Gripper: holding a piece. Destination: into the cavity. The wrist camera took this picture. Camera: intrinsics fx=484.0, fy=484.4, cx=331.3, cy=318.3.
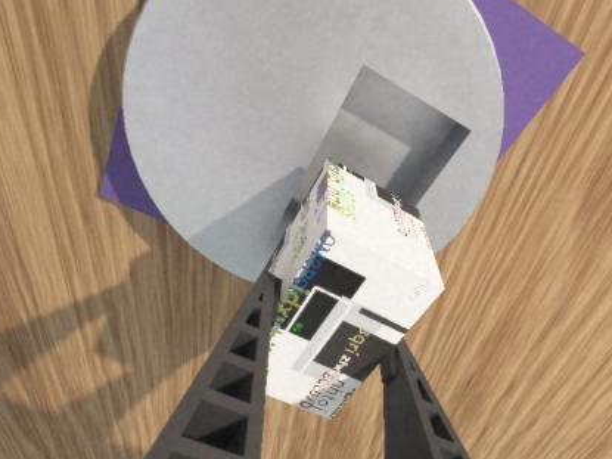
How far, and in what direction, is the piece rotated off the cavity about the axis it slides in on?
2 degrees clockwise
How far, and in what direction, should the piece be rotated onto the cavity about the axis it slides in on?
2 degrees counterclockwise
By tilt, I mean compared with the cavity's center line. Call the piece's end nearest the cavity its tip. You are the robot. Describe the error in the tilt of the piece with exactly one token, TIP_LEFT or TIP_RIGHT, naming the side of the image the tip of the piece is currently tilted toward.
TIP_LEFT
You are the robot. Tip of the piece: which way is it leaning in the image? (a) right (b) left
b
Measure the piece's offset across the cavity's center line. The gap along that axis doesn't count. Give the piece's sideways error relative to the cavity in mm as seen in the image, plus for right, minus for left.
-12.2 mm
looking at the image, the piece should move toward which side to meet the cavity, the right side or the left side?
the right side
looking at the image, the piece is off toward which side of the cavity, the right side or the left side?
the left side
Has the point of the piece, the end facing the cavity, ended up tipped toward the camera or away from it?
Away from it
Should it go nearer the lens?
Yes
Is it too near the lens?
No
